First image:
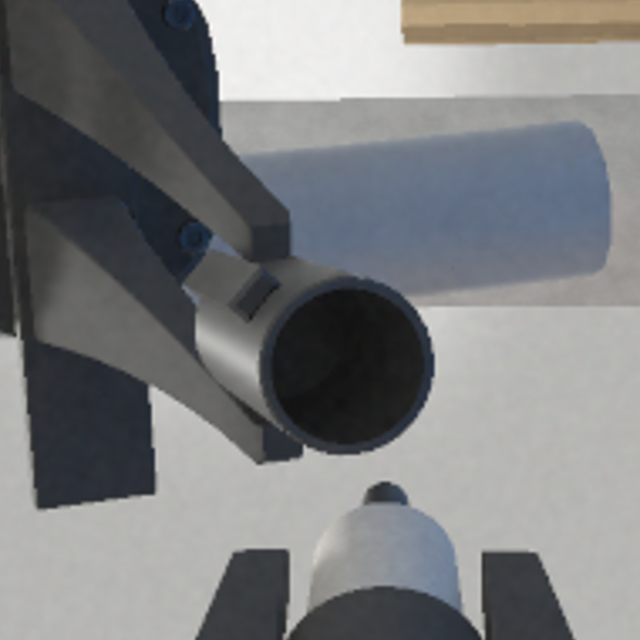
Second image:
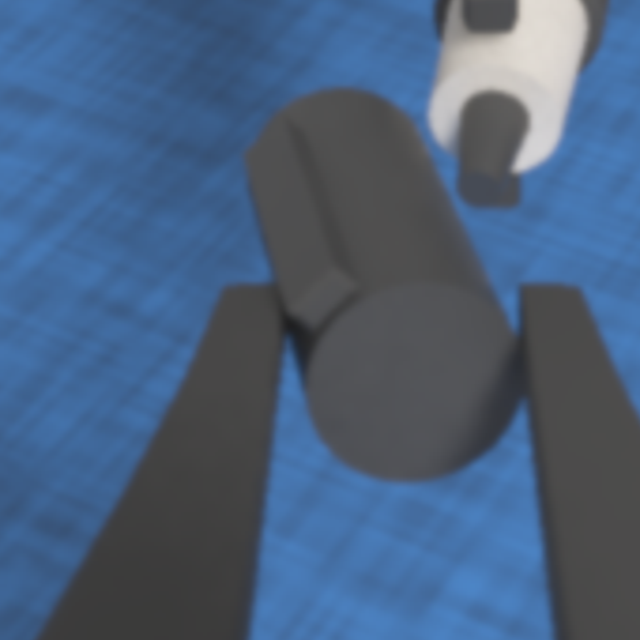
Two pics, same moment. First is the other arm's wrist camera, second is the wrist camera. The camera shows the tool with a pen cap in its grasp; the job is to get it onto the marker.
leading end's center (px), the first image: (348, 366)
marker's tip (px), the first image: (385, 501)
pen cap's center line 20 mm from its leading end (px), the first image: (302, 343)
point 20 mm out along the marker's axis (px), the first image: (385, 394)
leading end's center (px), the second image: (337, 172)
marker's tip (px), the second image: (478, 190)
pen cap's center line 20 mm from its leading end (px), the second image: (375, 273)
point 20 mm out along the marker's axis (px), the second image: (442, 346)
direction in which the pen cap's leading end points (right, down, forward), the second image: [-0.16, -0.35, 0.92]
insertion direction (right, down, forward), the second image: [0.17, -0.57, 0.81]
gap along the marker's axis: 3 mm
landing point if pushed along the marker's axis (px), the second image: (344, 150)
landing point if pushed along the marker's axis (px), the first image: (347, 382)
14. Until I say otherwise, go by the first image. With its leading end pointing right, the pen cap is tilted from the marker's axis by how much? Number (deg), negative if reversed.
+13
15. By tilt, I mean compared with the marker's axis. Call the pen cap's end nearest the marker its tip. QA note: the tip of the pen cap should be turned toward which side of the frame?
Left
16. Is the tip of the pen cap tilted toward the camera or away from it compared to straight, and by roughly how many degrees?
Toward the camera, 20°
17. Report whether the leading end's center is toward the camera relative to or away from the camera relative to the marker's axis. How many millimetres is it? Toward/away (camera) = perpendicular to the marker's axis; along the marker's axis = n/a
11 mm toward
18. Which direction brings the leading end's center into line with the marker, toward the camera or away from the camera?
away
